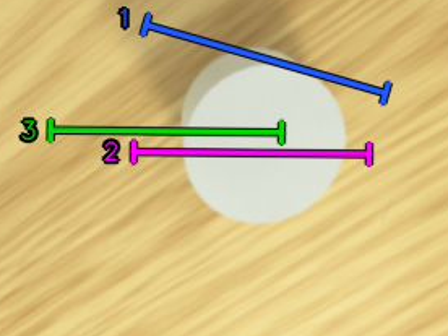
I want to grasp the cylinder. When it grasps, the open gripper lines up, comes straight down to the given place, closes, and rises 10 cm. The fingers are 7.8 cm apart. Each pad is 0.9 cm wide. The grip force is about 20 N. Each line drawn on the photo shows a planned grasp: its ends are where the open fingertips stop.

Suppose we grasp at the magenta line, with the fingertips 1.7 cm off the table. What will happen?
It's held firmly, and lifts cleanly.
